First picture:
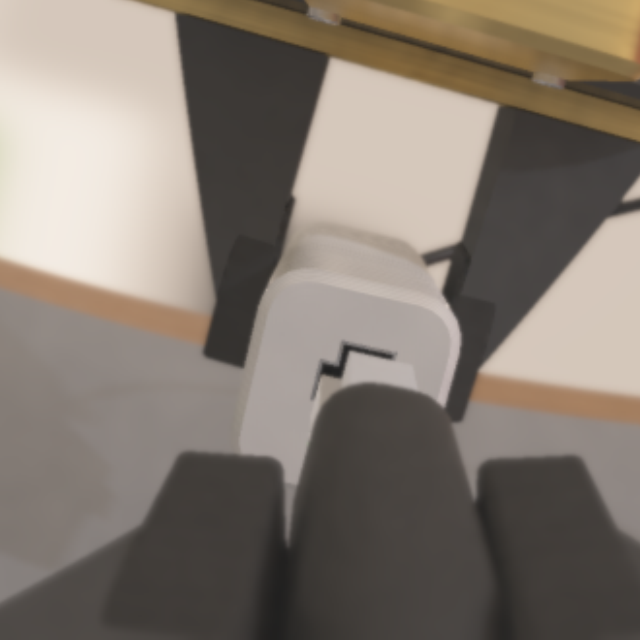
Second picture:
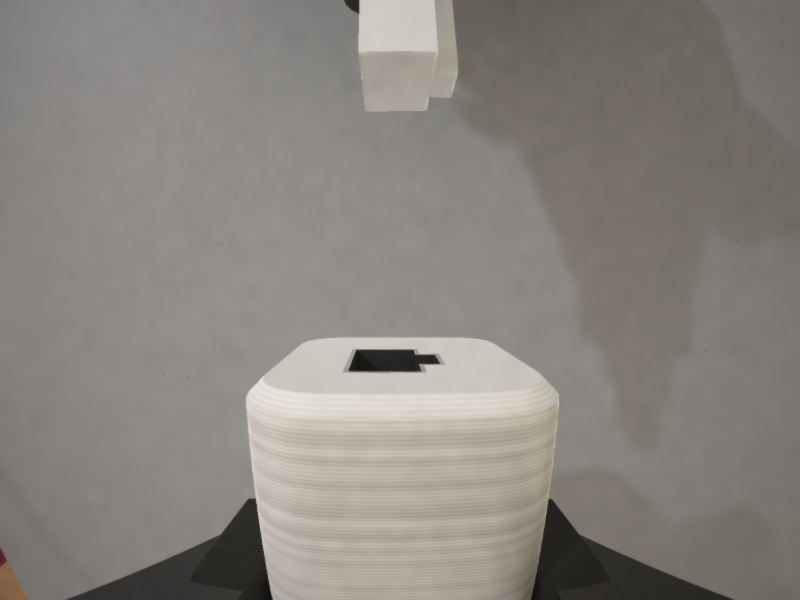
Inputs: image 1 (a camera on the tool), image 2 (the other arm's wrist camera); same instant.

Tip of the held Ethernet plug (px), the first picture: (367, 406)
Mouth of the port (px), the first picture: (358, 389)
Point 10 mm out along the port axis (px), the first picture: (359, 413)
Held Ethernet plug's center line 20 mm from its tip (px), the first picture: (373, 500)
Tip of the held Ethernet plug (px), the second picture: (397, 86)
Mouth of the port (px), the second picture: (384, 359)
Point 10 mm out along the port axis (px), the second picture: (384, 265)
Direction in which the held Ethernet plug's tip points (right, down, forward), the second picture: [0.02, 1.00, -0.02]
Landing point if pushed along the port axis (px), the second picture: (396, 374)
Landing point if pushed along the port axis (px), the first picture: (362, 342)
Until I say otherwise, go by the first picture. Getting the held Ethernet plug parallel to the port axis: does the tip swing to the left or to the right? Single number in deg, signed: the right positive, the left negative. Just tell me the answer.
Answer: 0
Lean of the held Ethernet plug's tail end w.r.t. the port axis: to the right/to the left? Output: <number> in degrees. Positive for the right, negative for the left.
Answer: 0
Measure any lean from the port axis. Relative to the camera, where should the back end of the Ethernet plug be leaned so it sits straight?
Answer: Toward the camera
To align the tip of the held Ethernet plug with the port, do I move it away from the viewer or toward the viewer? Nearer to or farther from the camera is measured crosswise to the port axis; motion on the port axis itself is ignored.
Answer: Away
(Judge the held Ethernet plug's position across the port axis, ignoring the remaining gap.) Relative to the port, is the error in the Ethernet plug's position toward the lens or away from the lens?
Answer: Toward the lens
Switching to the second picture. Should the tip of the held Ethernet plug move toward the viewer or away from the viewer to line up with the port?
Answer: Away
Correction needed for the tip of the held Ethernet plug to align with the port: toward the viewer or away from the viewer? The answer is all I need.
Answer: Away
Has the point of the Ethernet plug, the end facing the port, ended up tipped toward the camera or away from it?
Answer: Toward the camera
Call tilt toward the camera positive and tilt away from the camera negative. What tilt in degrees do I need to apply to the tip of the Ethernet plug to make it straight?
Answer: -4°
